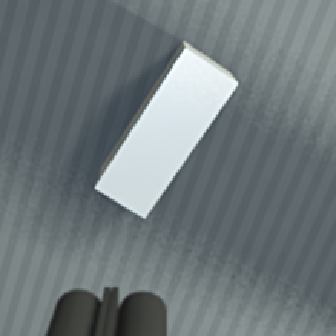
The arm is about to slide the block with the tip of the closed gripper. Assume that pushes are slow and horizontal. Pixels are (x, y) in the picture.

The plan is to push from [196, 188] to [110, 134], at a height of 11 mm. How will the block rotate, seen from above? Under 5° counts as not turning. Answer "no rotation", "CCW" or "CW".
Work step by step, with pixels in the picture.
In the picture, it goes mostly left.
The center of mass is at [164, 128].
The push's line passes below the center of mass.
Pushing left, below the center of mass, turns it clockwise.
Answer: CW
